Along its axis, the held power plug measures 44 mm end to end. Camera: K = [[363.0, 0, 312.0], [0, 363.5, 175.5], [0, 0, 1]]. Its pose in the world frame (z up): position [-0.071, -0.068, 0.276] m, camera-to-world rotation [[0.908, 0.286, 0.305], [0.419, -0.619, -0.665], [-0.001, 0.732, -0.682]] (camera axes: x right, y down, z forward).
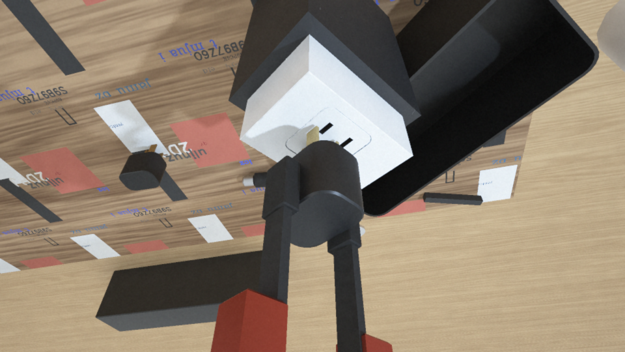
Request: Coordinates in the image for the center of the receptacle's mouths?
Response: (328, 142)
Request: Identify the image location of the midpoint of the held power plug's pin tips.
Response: (315, 143)
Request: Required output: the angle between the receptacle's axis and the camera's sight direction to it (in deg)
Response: 41.8°
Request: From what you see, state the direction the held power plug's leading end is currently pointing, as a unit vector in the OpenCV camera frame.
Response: [0.00, -0.73, 0.68]
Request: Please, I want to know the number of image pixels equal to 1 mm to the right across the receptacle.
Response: 2.2
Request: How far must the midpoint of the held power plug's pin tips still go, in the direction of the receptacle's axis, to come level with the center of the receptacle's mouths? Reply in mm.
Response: 2 mm
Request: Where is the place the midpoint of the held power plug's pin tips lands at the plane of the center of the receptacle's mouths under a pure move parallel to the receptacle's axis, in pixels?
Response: (315, 141)
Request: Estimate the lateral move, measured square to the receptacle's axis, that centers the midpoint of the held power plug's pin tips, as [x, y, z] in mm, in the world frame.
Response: [5.6, 2.0, 0.0]
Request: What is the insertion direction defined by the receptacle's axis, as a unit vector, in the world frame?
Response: [0.00, 0.00, -1.00]
